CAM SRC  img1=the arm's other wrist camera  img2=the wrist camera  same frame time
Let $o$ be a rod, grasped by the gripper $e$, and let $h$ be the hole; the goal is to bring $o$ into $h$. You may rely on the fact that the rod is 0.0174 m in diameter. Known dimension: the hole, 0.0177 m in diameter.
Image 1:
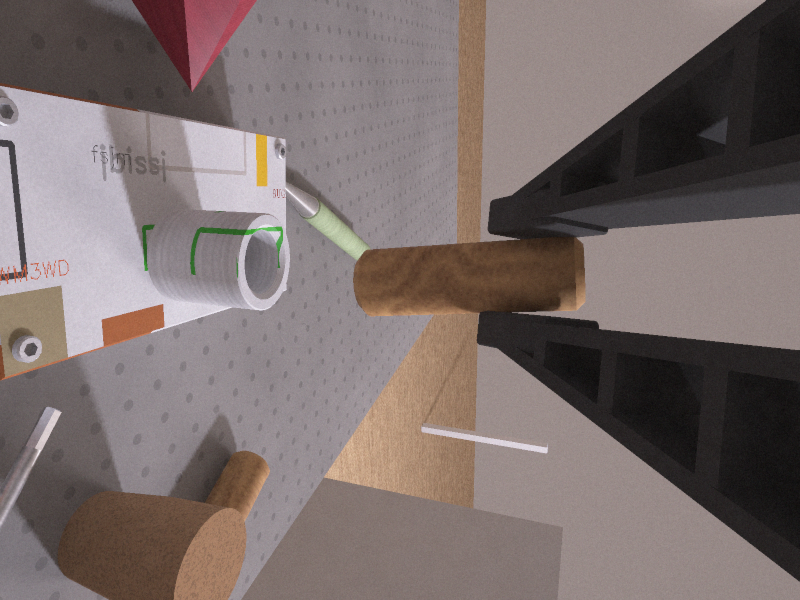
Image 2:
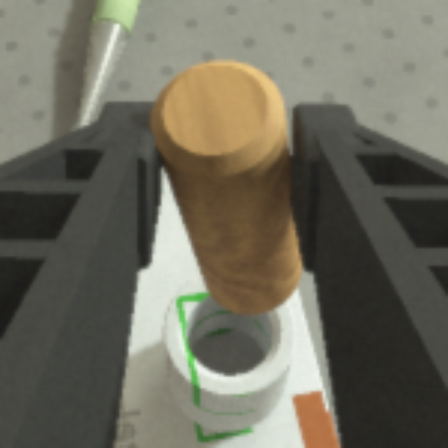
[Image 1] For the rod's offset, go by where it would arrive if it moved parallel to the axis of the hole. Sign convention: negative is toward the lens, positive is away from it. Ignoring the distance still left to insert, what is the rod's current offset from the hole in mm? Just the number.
1

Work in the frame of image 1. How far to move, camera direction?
1 mm toward the camera.

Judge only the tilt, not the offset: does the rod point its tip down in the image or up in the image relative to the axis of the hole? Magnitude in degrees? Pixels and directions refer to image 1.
7° down

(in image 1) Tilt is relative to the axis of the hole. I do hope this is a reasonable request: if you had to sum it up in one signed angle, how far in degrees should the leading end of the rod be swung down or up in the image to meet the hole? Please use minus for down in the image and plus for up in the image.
+7°

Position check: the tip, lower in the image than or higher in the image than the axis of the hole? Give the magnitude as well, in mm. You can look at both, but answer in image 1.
3 mm lower

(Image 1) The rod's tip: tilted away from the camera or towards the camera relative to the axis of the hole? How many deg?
0°
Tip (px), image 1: (363, 283)
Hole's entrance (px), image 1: (266, 262)
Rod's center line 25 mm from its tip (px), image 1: (457, 278)
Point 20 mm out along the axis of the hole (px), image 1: (332, 267)
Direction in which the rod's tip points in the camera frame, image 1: [-0.95, 0.04, 0.30]
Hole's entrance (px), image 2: (229, 330)
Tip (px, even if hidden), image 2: (252, 271)
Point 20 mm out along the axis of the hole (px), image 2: (231, 294)
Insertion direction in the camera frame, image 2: [0.02, 0.49, 0.87]
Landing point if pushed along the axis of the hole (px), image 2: (246, 325)
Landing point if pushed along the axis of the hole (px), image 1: (266, 274)

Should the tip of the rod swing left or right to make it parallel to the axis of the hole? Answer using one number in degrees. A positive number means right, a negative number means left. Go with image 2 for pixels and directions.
-7

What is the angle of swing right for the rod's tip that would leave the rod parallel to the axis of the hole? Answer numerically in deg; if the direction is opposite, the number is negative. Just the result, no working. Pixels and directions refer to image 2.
-7

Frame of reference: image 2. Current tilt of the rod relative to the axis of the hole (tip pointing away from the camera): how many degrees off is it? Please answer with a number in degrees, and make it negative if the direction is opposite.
+1
